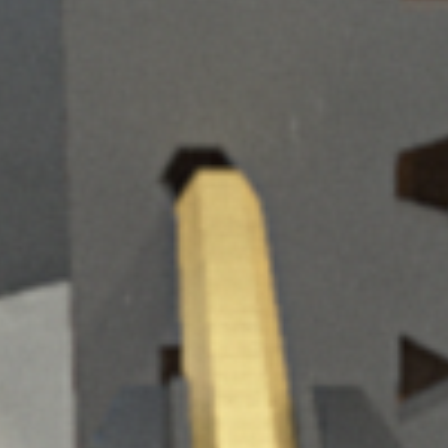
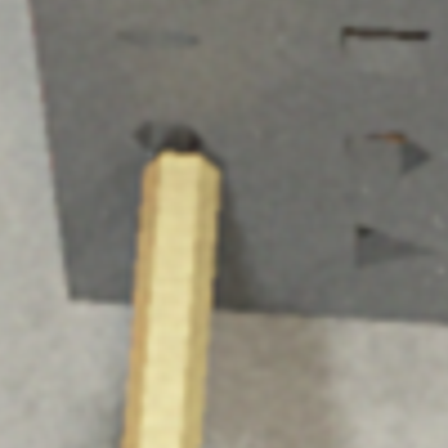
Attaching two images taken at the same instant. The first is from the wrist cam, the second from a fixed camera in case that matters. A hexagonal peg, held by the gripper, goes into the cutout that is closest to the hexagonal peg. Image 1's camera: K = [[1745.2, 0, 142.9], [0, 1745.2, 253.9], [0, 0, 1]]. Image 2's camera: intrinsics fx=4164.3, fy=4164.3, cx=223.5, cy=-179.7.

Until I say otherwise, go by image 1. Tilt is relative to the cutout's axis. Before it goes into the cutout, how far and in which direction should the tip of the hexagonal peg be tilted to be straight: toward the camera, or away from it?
2° away from the camera
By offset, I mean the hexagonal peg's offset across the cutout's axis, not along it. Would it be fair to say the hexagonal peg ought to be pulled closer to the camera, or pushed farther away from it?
pulled
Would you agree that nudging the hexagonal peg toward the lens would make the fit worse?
No
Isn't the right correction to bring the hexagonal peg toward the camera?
Yes
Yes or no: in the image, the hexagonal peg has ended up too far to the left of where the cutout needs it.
No
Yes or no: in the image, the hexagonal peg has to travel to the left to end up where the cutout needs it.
Yes
